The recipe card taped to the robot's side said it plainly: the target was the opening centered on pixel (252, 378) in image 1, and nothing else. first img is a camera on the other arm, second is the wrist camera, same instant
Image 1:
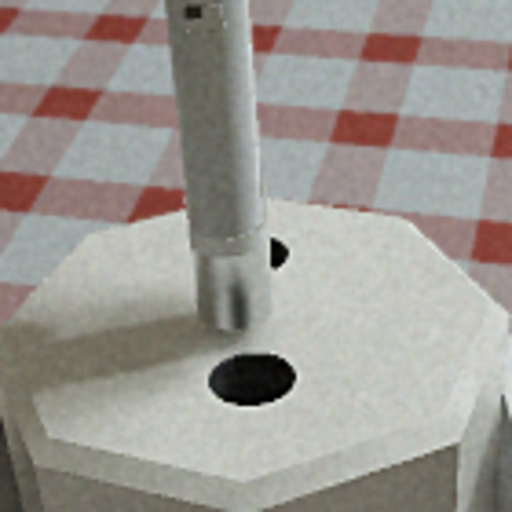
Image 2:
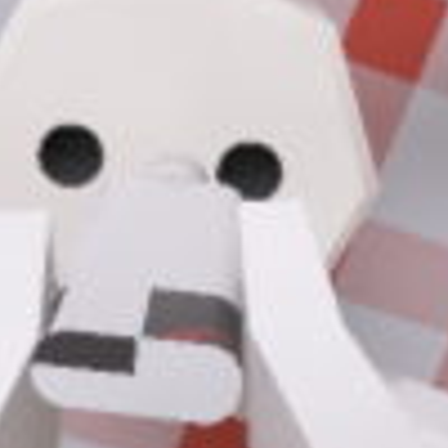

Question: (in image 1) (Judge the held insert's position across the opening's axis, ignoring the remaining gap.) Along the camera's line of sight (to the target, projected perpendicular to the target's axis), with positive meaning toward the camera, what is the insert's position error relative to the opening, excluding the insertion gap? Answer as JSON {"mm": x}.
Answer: {"mm": -9.9}
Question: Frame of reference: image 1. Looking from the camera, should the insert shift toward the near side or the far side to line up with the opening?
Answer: Near side
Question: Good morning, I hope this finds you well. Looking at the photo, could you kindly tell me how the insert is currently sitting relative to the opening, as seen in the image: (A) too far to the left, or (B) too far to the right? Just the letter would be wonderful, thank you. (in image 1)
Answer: A
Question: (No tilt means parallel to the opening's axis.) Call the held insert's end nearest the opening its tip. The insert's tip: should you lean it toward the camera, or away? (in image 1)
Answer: away
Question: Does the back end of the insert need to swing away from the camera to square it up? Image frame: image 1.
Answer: No
